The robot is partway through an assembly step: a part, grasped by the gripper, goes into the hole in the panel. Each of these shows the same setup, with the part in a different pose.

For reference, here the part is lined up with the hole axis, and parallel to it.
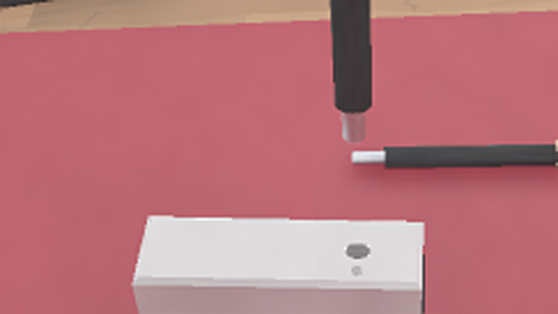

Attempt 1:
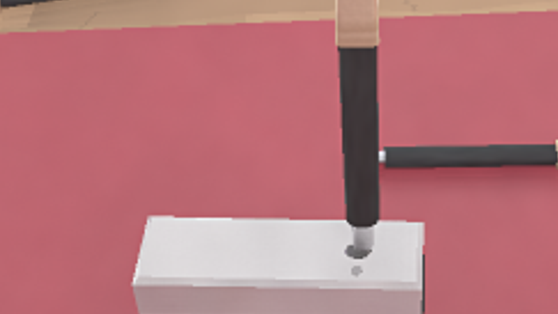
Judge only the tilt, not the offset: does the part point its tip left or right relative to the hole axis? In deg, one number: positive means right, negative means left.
0.1
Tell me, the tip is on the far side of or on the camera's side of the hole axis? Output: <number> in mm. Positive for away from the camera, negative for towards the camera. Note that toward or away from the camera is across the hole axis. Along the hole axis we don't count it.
1.1
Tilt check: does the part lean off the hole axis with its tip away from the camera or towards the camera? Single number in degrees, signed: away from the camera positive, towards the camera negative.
1.1
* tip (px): (363, 245)
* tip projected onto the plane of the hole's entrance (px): (363, 245)

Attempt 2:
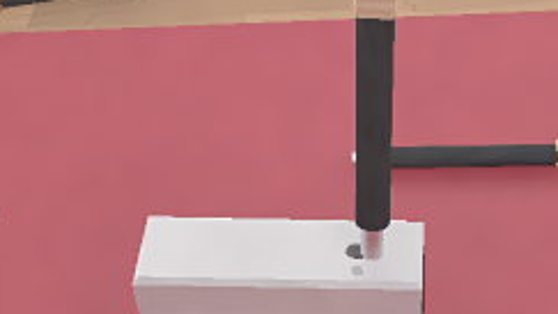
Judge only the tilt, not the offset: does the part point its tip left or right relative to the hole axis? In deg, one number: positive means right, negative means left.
-1.4
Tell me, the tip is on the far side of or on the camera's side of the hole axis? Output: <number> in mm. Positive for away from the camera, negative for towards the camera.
-3.1
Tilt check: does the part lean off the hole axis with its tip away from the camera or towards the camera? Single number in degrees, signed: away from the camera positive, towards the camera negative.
-8.1
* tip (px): (372, 255)
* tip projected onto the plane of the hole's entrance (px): (372, 264)
